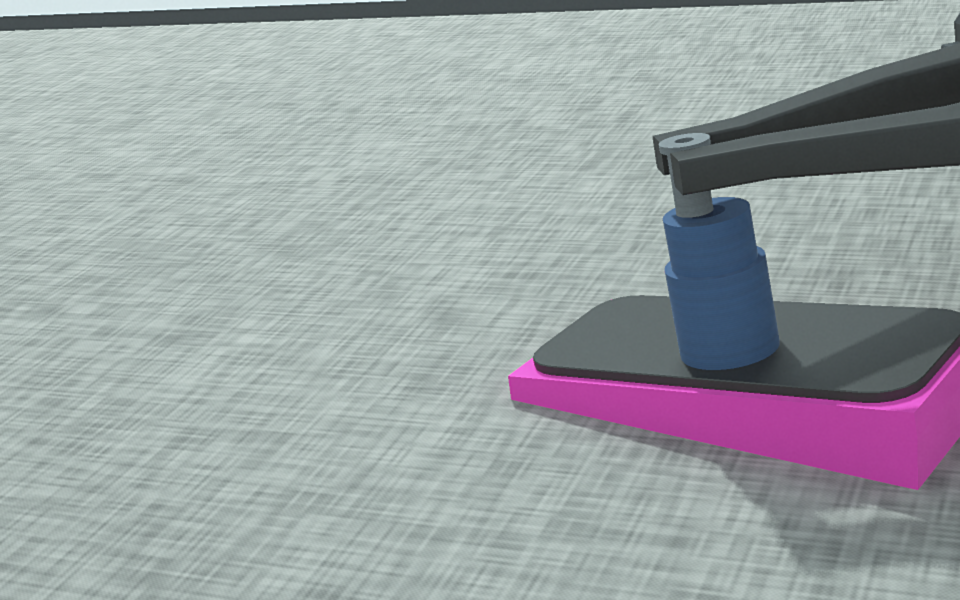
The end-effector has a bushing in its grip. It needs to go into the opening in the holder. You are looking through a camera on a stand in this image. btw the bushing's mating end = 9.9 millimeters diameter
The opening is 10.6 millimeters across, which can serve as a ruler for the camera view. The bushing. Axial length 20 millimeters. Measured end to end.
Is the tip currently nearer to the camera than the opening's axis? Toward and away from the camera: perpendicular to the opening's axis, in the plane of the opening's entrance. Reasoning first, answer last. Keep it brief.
Tip at x=694, y=211, opening at x=705, y=211
Gap along the axis ≈ 1.9 mm
Pushed straight in, it lands at x=695, y=218
Its miss has a component of 4.5 px nearer to the camera
Scale that way ≈ 1.13 px/mm
Offset = 4.5 / 1.13 = 4.0 mm
Answer: yes
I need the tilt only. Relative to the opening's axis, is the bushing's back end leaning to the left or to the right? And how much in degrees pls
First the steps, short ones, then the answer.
Tip at x=694, y=211
10 mm back along its center line: x=689, y=175
If it were straight, that would be at x=688, y=175
The difference has a component of 1.0 px to the right
At about 3.84 px/mm, that's 1.0 / 3.84 = 0.3 mm
Its back end leans asin(0.3 / 10) = 2° that way, so its tip points to the left
Answer: right, 2°
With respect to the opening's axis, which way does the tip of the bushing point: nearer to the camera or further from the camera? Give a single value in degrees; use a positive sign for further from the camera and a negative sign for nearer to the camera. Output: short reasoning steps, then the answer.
If it were straight, the bushing would be seen about 73° from end-on
It's seen about 73° from end-on
Its back end leans 73 - 73 = 0°
Answer: 0
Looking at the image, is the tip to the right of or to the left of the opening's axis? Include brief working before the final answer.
Tip at x=694, y=211, opening at x=705, y=211
Gap along the axis ≈ 1.9 mm
Pushed straight in, it lands at x=695, y=218
Its miss has a component of 10.9 px to the left
Scale that way ≈ 3.79 px/mm
Offset = 10.9 / 3.79 = 2.9 mm
Answer: left
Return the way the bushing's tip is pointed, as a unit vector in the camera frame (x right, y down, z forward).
[0.19, 0.93, 0.32]
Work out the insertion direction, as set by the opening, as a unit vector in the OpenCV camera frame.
[0.22, 0.92, 0.33]
